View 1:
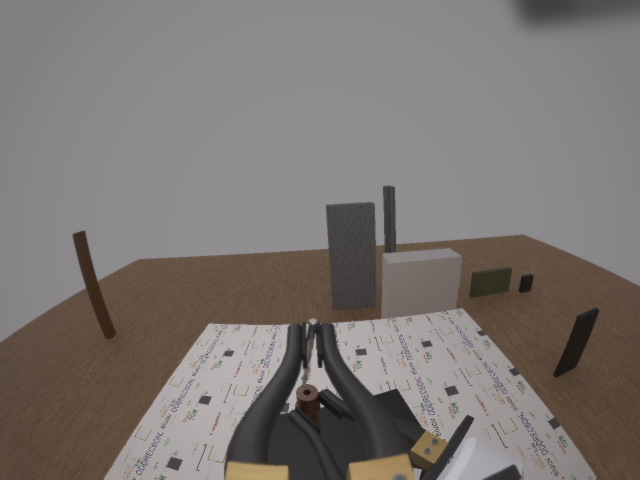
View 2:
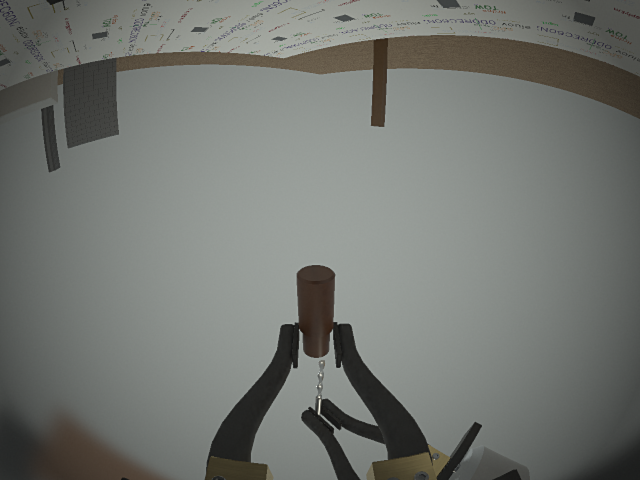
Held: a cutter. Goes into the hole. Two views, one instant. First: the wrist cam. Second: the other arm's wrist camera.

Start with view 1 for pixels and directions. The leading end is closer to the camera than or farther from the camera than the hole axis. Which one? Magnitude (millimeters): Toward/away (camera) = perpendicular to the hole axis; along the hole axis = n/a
2.2 mm closer

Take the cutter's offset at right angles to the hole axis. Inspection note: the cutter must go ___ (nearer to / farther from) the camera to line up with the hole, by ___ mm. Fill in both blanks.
Farther from, 2.2 mm

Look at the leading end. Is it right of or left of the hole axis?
left

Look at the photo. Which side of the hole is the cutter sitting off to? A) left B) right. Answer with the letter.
A

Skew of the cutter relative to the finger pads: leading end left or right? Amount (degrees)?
7° left

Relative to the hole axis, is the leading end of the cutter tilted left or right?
left

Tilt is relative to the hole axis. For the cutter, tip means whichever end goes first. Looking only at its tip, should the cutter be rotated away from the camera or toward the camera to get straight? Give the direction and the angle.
Toward the camera, 4°

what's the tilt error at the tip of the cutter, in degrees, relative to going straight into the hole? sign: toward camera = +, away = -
-4°
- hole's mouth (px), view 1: (307, 392)
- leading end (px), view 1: (303, 386)
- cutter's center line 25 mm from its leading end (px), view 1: (307, 360)
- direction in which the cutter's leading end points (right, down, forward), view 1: [-0.13, 0.91, 0.39]
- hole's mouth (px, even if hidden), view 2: (316, 348)
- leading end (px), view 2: (321, 361)
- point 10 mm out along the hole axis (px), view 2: (316, 361)
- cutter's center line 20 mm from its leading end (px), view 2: (319, 386)
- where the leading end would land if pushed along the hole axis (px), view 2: (322, 349)
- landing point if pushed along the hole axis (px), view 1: (303, 395)
